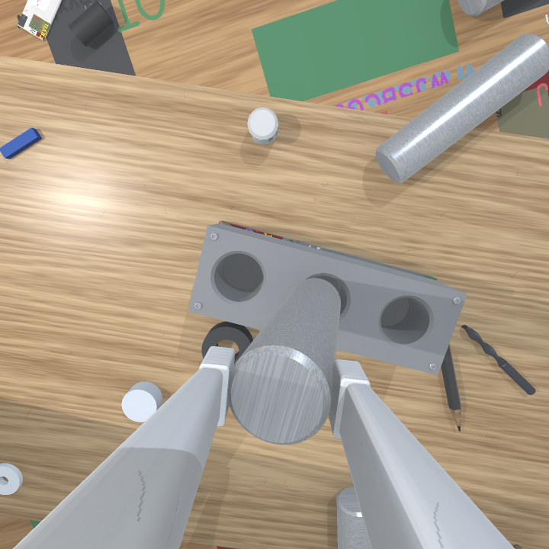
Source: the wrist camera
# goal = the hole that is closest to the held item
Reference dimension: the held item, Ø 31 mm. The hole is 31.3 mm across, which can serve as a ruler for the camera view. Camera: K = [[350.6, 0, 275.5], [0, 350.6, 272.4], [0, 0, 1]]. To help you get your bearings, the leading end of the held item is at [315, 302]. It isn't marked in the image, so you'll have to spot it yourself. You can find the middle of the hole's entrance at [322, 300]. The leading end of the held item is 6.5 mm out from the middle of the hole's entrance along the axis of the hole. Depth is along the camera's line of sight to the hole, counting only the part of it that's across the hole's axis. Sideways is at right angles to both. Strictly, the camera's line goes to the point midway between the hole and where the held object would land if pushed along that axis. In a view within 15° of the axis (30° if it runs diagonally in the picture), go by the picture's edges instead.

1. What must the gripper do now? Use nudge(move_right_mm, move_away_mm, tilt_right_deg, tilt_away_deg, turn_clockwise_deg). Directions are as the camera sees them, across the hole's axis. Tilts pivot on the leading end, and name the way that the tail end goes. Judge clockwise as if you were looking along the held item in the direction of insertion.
nudge(4.7, 2.6, 10, 5, 0)
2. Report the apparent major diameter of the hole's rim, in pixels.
49 px
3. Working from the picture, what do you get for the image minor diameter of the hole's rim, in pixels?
47 px
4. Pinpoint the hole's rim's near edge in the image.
[313, 278]
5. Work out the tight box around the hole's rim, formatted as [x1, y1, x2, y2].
[298, 276, 347, 323]
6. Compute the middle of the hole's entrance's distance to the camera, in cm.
22.5 cm
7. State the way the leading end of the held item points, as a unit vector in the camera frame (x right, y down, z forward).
[0.20, -0.15, 0.97]
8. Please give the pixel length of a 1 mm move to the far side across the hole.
1.5
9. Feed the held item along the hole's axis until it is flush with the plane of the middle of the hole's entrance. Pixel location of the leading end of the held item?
[314, 299]
